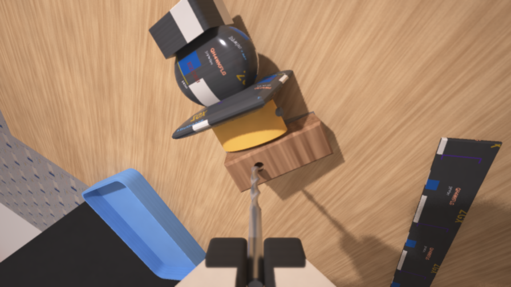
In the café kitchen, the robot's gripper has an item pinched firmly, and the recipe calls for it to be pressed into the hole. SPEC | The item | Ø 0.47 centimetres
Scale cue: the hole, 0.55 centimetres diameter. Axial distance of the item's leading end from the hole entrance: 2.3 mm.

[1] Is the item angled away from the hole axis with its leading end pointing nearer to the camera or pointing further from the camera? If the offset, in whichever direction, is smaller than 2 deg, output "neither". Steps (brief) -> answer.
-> If it were straight, the item would be seen about 27° from end-on
It's seen about 27° from end-on
Its tail end leans 27 - 27 = 0°
So: neither
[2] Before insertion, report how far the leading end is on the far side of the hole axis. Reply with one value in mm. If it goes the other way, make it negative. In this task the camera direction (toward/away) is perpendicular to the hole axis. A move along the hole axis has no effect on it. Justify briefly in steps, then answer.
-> Leading end at [255, 168], hole at [259, 167]
Gap along the axis ≈ 2.3 mm
Pushed straight in, it lands at [255, 166]
Its miss has a component of 1.0 px nearer to the camera
Scale that way ≈ 1.65 px/mm
Offset = 1.0 / 1.65 = 0.6 mm
So: -0.6
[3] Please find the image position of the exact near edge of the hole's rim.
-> [259, 162]
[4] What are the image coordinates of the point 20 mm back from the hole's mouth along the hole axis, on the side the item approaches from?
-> [260, 186]
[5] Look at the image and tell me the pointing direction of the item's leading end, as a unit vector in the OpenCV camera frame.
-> [0.00, -0.36, 0.93]
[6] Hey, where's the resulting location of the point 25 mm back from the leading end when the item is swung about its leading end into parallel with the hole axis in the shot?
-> [255, 195]
